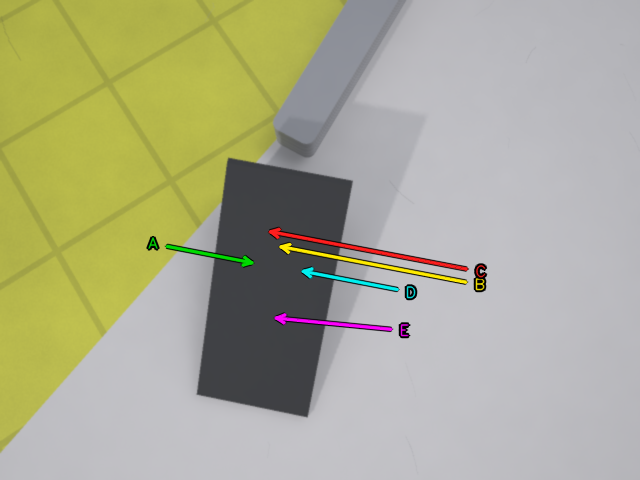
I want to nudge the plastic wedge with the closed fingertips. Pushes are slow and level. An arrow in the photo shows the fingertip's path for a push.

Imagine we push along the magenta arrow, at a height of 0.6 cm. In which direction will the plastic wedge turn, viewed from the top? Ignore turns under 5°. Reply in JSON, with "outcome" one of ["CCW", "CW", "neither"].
{"outcome": "CW"}

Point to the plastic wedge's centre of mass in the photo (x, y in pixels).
(278, 264)
